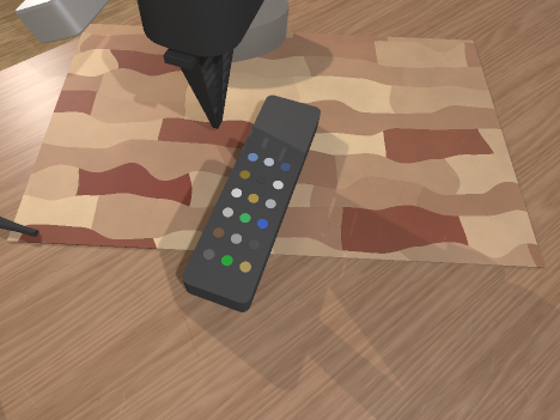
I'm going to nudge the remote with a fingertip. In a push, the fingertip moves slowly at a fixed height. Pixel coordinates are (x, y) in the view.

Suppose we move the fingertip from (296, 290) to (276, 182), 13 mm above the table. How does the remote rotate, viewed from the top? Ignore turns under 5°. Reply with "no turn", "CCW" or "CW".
no turn
